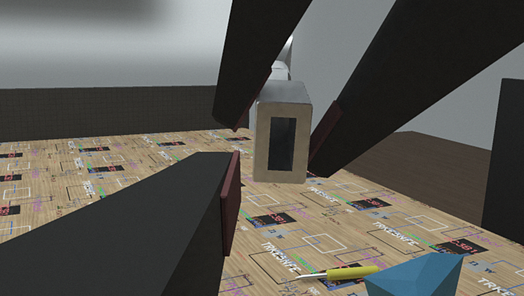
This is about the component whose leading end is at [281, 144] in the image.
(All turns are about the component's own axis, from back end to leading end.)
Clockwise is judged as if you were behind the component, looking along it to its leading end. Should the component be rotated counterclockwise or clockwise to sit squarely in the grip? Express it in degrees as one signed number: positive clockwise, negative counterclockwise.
-27
